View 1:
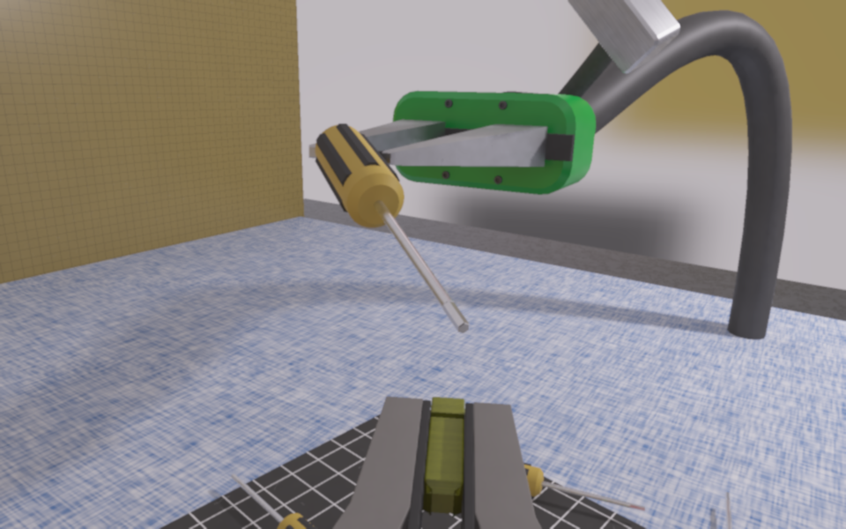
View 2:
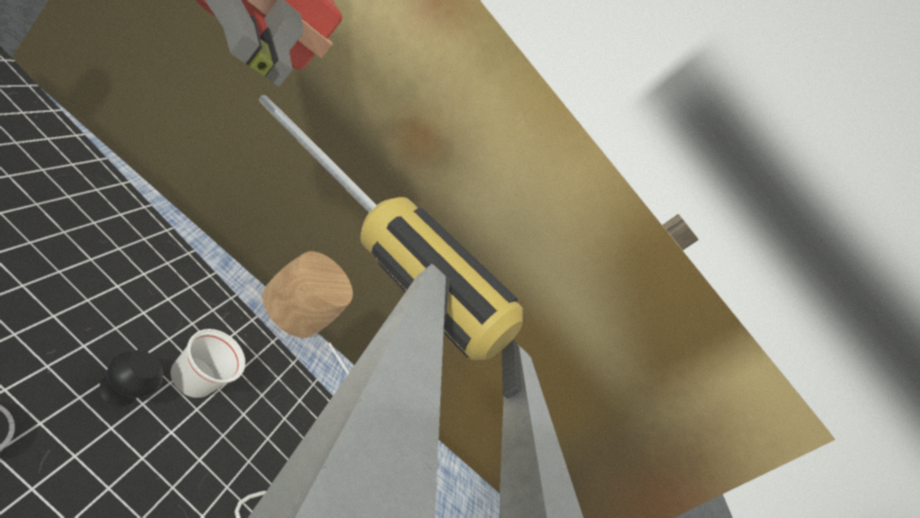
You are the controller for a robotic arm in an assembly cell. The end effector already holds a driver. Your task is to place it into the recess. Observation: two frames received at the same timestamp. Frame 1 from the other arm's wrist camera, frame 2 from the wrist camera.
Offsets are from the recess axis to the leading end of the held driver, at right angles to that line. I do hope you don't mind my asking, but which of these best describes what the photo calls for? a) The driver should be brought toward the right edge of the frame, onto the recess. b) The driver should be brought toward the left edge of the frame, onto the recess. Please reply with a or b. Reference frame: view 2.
a

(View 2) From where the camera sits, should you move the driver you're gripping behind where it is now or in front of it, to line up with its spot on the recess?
Behind

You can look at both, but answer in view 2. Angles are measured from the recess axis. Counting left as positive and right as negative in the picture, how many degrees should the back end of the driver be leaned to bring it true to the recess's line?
23°

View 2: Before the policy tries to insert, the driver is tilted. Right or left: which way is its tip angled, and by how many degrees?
Left, 23 degrees

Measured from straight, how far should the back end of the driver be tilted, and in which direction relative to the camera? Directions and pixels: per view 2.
13°, toward the camera
